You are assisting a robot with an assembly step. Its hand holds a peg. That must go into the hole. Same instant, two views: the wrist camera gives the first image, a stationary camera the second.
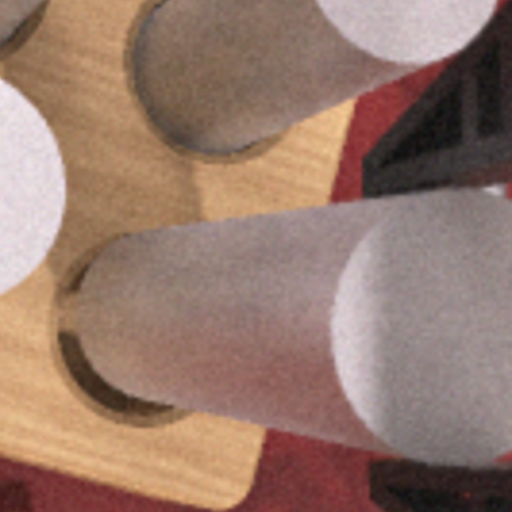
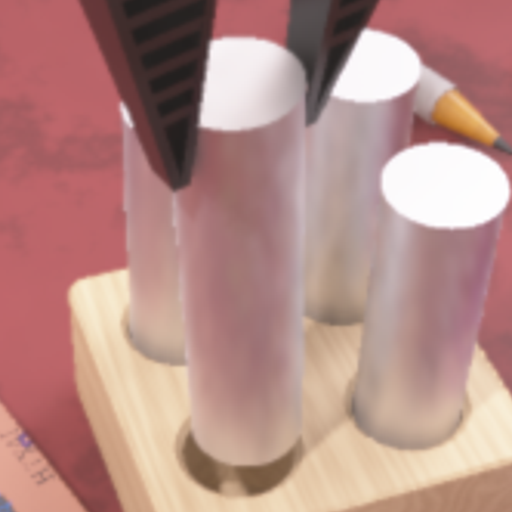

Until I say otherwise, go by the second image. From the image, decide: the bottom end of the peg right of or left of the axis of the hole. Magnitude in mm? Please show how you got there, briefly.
Tip at [246, 421], hole at [239, 447]
Gap along the axis ≈ 8.5 mm
Pushed straight in, it lands at [245, 443]
Its miss has a component of 6.4 px right
Scale that way ≈ 4.01 px/mm
Offset = 6.4 / 4.01 = 1.6 mm
Answer: Right, 1.6 mm
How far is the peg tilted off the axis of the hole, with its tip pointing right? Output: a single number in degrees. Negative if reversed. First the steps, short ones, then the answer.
Tip at [246, 421]
50 mm back along its center line: [241, 279]
If it were straight, that would be at [254, 273]
The difference has a component of 12.1 px left
At about 4.55 px/mm, that's 12.1 / 4.55 = 2.7 mm
Its tail end leans asin(2.7 / 50) = 3° that way, so its tip points right
Answer: 3
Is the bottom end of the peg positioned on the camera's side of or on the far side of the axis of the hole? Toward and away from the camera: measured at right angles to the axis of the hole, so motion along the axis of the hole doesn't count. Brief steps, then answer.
The second image: tip at [246, 421], hole at [239, 447]
The first image: tip at [159, 315], hole at [144, 330]
Let g be the gap along the axis, d the offset away from the second image's camera, and s the offset to the right in the second image
s ≈ 1.6 mm
In the second image it looks 6.4 mm out along the axis: 0.64 g + 0.77 d = 6.4
In the first image it looks 2.7 mm out along the axis: 0.28 g - 0.65 d + 0.71 s = 2.7
Solving: g = 8.5 mm, d = 1.3 mm
Answer: Far side
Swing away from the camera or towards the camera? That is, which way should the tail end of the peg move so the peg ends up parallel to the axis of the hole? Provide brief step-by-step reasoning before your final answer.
Tip at [246, 421]
50 mm back along its center line: [241, 279]
If it were straight, that would be at [254, 273]
The difference has a component of 5.9 px towards the camera
At about 3.18 px/mm, that's 5.9 / 3.18 = 1.9 mm
Its tail end leans asin(1.9 / 50) = 2° that way, so its tip points away from the camera
Answer: Away
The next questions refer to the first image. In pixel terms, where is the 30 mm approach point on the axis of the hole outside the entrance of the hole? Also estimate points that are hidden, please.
[201, 321]
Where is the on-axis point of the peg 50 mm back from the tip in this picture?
[268, 320]
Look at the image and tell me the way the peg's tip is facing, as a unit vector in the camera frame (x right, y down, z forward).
[-0.34, -0.10, 0.94]
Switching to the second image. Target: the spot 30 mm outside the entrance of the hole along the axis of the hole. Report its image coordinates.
[242, 365]
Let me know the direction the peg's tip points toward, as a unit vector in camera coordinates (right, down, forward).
[0.08, 0.63, 0.77]
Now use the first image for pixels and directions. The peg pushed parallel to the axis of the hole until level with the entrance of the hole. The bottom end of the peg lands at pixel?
[144, 317]
